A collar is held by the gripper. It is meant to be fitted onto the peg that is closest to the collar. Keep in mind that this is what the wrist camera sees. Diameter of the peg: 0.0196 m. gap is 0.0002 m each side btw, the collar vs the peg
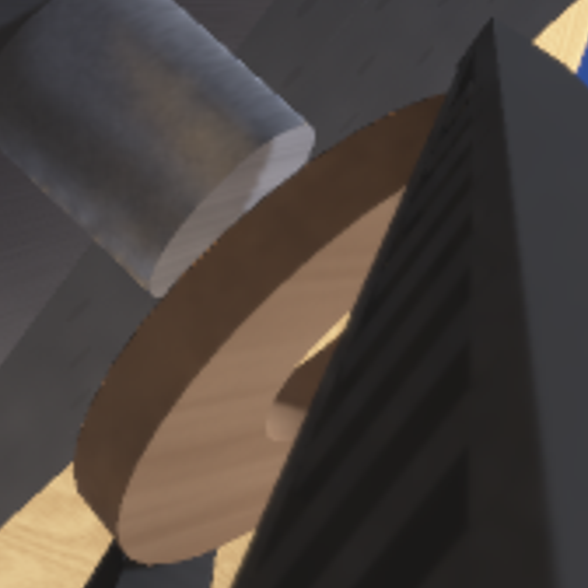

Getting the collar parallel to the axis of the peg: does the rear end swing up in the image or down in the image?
up
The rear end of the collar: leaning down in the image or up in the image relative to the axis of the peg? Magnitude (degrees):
down, 4°
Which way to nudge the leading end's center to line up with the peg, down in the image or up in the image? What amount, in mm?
up, 1 mm
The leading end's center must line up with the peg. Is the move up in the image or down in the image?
up
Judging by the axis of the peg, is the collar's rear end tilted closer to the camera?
yes
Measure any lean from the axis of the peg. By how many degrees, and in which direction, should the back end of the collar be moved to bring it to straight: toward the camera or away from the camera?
10°, away from the camera
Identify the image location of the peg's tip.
(234, 211)
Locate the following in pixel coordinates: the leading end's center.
(316, 303)
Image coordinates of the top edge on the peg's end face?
(313, 129)
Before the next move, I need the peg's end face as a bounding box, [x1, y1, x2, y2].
[149, 125, 314, 296]
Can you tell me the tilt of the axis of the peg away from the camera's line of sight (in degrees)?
76°
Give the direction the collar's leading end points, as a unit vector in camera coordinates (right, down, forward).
[-0.68, -0.64, 0.35]
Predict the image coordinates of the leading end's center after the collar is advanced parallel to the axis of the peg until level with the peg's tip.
(225, 218)
